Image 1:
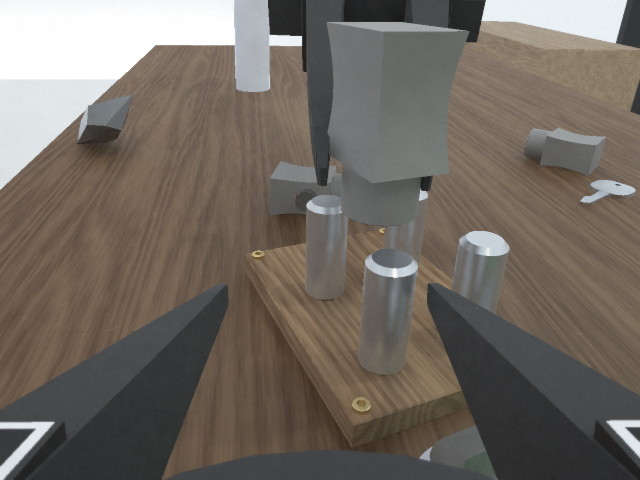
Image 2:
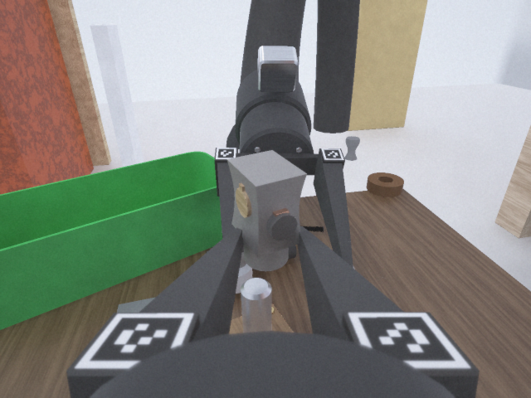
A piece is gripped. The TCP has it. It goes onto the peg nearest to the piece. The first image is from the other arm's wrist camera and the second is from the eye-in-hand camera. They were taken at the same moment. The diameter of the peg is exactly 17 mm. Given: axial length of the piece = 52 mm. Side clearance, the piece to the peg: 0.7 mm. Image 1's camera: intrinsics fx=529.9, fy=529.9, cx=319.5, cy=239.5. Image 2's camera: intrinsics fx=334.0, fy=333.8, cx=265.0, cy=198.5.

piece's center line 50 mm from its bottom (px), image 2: [265, 169]
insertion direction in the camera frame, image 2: [0.01, 0.88, 0.47]
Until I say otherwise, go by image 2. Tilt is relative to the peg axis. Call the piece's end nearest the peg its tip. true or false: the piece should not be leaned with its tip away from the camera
true
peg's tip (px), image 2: [256, 285]
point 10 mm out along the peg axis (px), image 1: [394, 230]
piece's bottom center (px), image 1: [378, 210]
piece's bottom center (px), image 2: [266, 256]
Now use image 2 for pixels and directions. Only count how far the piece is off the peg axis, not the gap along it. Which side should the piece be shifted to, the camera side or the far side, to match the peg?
The camera side, 3 mm.
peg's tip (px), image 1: [391, 258]
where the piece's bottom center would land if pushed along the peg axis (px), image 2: [266, 282]
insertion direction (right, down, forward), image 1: [-0.03, 0.89, 0.46]
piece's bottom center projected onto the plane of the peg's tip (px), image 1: [374, 261]
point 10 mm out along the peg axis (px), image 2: [255, 271]
